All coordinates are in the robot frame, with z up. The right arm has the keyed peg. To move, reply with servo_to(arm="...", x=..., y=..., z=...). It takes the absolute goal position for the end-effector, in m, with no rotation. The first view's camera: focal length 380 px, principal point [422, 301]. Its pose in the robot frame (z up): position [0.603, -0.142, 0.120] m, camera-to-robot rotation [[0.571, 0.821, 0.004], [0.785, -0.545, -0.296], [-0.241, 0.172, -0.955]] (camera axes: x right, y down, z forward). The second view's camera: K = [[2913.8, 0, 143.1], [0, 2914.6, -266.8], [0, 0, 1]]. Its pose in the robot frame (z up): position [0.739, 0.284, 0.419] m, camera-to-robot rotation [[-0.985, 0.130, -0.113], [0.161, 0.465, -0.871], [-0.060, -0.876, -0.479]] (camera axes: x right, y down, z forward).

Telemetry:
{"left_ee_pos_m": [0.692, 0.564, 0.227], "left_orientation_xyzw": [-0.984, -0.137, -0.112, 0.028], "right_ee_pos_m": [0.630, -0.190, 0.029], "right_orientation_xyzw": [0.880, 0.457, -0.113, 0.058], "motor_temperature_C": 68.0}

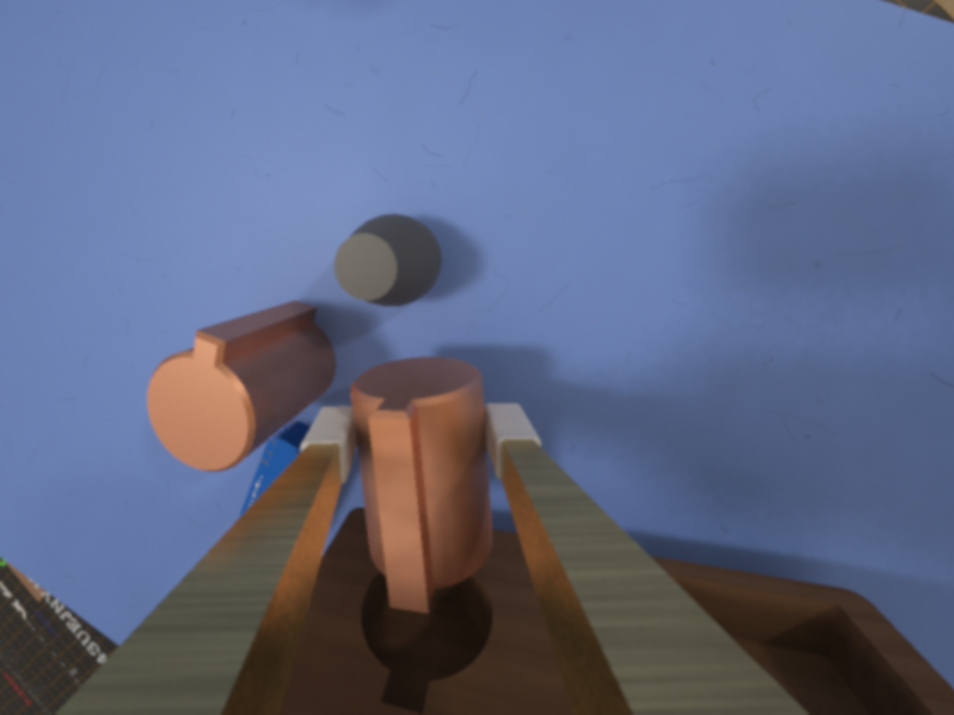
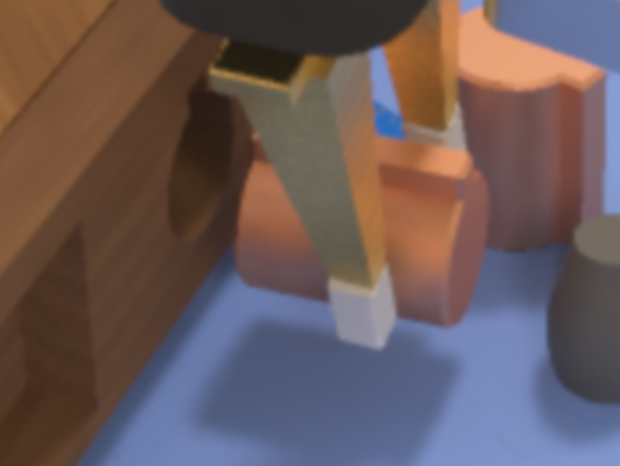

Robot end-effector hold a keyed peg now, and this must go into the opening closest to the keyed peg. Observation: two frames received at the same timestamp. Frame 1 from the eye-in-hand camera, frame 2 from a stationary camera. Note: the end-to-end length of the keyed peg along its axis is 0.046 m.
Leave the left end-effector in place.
servo_to(arm="left", x=0.692, y=0.564, z=0.227)

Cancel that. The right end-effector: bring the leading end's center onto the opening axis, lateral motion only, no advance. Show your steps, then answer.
Now at [0.630, -0.190, 0.029]
Move by [0.000, 0.000, 0.008]
x: 0.630 + 0.000 = 0.630
y: -0.190 + 0.000 = -0.190
z: 0.029 + 0.008 = 0.037
Answer: servo_to(arm="right", x=0.630, y=-0.190, z=0.037)
